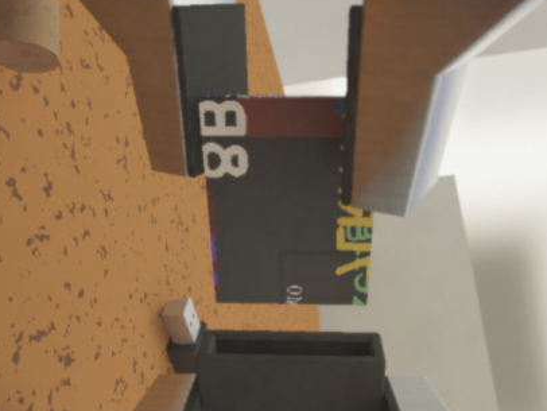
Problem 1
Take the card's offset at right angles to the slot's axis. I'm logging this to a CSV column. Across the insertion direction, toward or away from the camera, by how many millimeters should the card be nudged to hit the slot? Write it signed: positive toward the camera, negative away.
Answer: 0.7

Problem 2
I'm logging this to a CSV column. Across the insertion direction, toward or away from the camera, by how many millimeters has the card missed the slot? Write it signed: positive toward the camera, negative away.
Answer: -0.7

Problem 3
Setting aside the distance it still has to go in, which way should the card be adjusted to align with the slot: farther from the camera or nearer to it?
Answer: Nearer

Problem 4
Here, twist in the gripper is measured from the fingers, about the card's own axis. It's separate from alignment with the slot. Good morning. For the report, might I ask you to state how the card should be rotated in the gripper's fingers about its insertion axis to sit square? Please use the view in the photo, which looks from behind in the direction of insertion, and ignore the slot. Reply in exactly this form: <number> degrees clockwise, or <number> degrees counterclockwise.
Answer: 26 degrees clockwise
